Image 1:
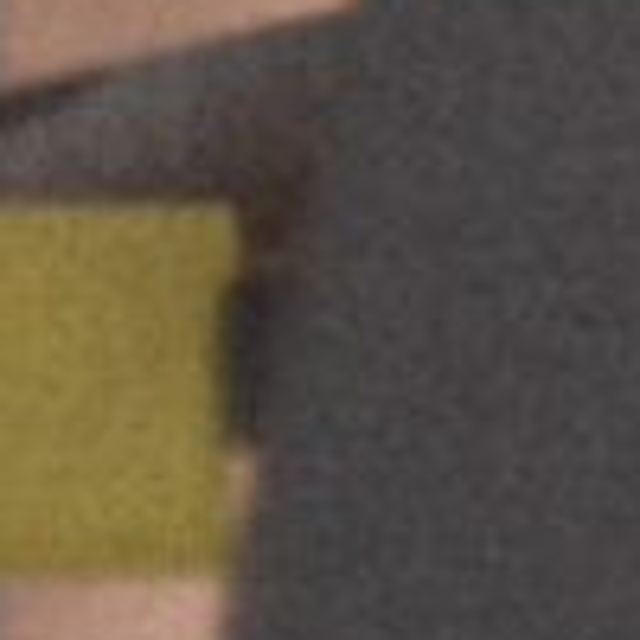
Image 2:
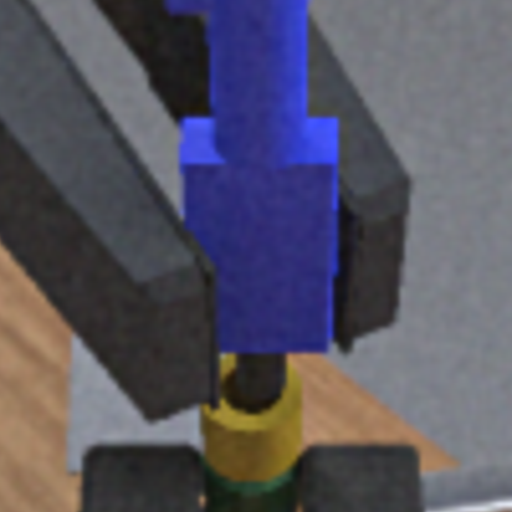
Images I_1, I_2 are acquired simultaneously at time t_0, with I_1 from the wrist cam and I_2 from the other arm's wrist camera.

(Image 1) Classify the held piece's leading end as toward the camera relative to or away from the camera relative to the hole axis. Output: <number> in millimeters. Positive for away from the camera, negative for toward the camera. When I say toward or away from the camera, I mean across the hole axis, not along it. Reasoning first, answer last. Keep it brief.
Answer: Image 1: leading end at (228, 359), hole at (222, 393)
Image 2: leading end at (261, 379), hole at (251, 389)
Let g be the gap along the axis, d the offset away from image 1's camera, and s the offset downward in image 1
s ≈ -0.8 mm
In image 1 it looks 0.1 mm out along the axis: 1.0 g + 0.09 d = 0.1
In image 2 it looks 0.8 mm out along the axis: 0.61 g - 0.79 d + 0.11 s = 0.8
Solving: g = 0.2 mm, d = -1.0 mm
Answer: -1.0
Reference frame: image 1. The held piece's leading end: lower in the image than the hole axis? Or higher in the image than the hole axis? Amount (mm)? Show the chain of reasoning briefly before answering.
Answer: Leading end at (228, 359), hole at (222, 393)
Gap along the axis ≈ 0.2 mm
Pushed straight in, it lands at (219, 359)
Its miss has a component of 33.8 px up in the image
Scale that way ≈ 42.61 px/mm
Offset = 33.8 / 42.61 = 0.8 mm
Answer: 0.8 mm higher
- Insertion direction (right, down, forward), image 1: [-1.00, 0.00, 0.00]
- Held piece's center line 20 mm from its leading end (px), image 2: (260, 212)
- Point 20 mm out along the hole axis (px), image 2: (251, 226)
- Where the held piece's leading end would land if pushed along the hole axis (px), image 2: (261, 381)
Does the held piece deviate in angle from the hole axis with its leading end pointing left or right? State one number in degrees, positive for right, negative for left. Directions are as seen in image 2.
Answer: 1
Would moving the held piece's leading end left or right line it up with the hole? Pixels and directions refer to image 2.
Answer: Left
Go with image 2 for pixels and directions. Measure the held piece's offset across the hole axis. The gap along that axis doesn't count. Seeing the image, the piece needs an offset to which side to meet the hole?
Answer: The left
